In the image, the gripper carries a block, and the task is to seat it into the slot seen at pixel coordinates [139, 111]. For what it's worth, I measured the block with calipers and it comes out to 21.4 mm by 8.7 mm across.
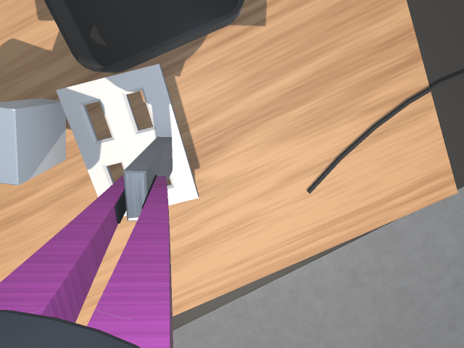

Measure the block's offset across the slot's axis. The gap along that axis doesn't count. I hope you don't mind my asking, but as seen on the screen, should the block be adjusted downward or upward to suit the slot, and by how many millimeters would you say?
Upward, 26.4 mm
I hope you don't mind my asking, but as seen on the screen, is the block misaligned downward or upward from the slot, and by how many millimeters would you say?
Downward, 26.4 mm
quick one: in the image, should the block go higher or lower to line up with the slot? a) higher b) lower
a
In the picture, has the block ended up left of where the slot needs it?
No
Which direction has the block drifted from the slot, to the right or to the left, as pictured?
It has drifted to the right.
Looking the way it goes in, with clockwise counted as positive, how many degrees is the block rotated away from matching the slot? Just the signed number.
+15
